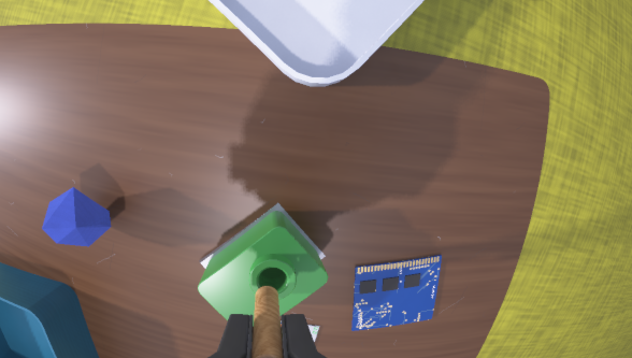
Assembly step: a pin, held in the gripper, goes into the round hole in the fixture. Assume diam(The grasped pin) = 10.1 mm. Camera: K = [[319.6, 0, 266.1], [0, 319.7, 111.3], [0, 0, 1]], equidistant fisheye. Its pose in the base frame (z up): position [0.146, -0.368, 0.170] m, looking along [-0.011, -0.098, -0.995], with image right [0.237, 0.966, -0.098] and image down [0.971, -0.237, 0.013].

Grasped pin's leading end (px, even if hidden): (266, 295)
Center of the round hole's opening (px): (272, 281)
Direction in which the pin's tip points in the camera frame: [0.00, 0.06, 1.00]
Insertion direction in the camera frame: [-0.01, 0.08, 1.00]
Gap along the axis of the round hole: 3.5 mm
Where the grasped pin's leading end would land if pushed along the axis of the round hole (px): (266, 291)
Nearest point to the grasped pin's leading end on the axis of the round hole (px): (273, 284)

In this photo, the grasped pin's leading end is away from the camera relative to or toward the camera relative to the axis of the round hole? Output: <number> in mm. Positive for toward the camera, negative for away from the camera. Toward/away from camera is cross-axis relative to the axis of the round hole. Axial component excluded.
-5.5

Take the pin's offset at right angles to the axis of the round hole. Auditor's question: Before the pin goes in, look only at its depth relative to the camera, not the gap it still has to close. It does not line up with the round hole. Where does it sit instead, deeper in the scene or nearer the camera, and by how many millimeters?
Deeper in the scene, 5.5 mm

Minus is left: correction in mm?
2.9 mm

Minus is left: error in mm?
-2.9 mm

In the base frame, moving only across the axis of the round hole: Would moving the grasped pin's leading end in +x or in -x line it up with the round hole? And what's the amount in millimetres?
4.8 mm -x

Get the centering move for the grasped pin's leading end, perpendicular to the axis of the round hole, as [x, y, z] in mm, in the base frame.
[-4.8, 3.9, -0.8]

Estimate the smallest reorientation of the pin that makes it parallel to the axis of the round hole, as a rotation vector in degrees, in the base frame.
[-1, -1, 0]

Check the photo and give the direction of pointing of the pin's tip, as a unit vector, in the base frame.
[0.05, -0.11, -0.99]

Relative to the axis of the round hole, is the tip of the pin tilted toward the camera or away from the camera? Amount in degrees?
0.7 degrees toward

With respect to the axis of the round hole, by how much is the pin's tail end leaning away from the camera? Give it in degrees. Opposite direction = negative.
0.7

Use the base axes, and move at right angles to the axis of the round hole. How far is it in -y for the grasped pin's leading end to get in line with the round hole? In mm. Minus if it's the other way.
-3.9
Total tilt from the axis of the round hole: 0.8 degrees
